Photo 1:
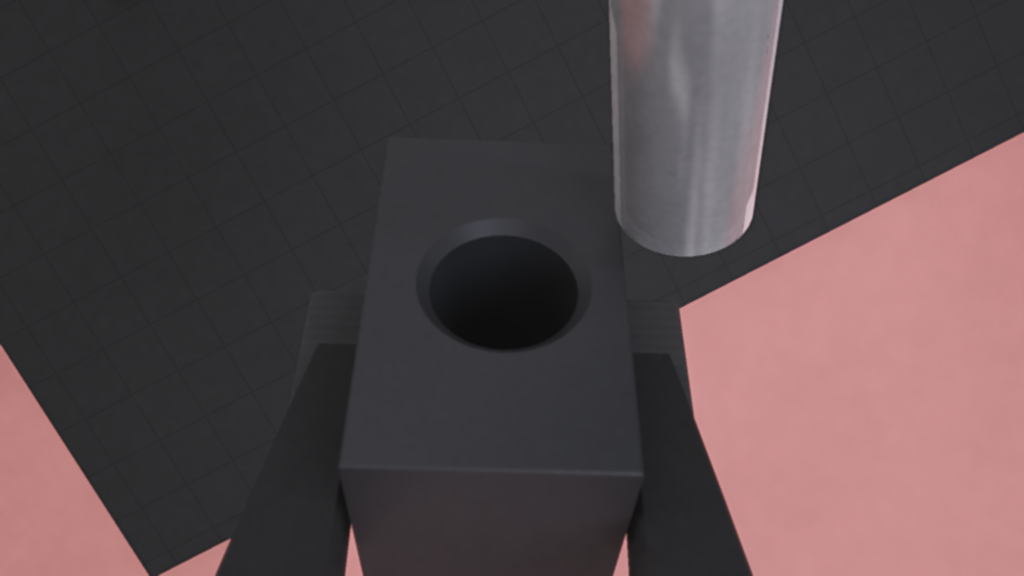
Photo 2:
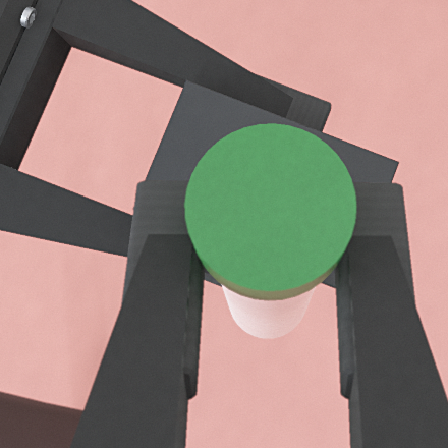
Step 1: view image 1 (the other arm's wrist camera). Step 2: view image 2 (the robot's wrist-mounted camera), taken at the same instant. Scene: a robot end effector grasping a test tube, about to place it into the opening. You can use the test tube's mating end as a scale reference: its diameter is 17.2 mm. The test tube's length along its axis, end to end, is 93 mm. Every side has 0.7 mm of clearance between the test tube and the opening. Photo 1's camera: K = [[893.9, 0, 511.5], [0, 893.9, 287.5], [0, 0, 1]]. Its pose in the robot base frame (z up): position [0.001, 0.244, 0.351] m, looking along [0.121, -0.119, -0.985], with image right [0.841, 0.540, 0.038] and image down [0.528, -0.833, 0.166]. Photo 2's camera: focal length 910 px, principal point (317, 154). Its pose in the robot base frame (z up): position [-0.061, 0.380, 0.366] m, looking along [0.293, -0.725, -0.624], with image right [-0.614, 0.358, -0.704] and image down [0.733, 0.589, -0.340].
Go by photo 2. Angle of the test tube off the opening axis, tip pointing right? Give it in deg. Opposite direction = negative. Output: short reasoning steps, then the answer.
Tip at (268, 299)
50 mm back along its center line: (269, 262)
If it were straight, that would be at (259, 306)
The difference has a component of 9.9 px right
At about 6.06 px/mm, that's 9.9 / 6.06 = 1.6 mm
Its rear end leans asin(1.6 / 50) = 2° that way, so its tip points left
Answer: -2
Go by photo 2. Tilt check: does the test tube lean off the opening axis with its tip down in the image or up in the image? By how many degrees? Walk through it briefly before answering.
Tip at (268, 299)
50 mm back along its center line: (269, 262)
If it were straight, that would be at (259, 306)
The difference has a component of 43.9 px up in the image
At about 6.12 px/mm, that's 43.9 / 6.12 = 7.2 mm
Its rear end leans asin(7.2 / 50) = 8° that way, so its tip points down in the image
Answer: 8° down
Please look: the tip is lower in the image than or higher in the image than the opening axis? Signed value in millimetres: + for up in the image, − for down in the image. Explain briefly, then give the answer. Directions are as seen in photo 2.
Tip at (268, 299), opening at (264, 188)
Gap along the axis ≈ 3.4 mm
Pushed straight in, it lands at (268, 298)
Its miss has a component of 110.1 px down in the image
Scale that way ≈ 4.48 px/mm
Offset = 110.1 / 4.48 = 24.6 mm
Answer: -24.6
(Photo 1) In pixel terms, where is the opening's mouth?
(504, 281)
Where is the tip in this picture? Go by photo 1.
(683, 210)
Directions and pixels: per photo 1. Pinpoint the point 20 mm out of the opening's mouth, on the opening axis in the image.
(509, 158)
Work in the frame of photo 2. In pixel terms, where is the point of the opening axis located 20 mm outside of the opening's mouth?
(261, 179)
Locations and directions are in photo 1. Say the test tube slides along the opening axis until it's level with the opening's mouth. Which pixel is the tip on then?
(678, 229)
